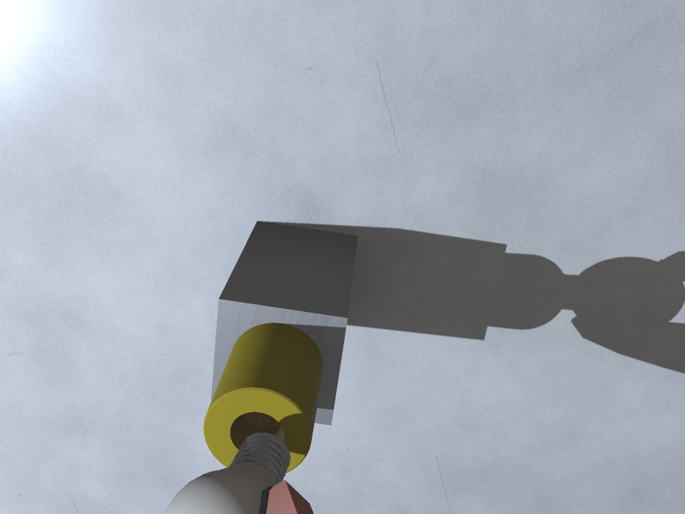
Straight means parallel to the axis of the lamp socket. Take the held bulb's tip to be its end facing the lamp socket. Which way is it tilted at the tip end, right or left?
right

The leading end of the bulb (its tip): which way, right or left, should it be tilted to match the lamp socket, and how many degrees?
Left, 8°

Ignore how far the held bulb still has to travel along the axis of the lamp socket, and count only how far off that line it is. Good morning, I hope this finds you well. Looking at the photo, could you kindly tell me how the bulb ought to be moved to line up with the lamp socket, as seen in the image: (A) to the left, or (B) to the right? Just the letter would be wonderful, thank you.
A

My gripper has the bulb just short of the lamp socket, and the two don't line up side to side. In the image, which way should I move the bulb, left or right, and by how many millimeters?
Left, 3.2 mm

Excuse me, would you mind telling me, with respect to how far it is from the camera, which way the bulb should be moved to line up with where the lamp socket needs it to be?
Farther from the camera

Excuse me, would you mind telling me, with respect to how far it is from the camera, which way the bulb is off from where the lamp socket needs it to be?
Too near the camera
